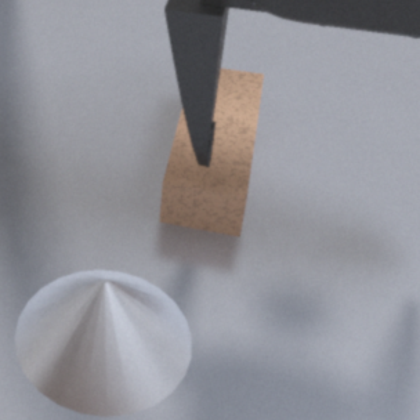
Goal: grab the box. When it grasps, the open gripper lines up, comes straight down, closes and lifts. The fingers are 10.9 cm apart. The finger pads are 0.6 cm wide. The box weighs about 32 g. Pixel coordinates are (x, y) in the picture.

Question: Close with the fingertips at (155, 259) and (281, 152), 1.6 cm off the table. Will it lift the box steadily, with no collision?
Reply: No.
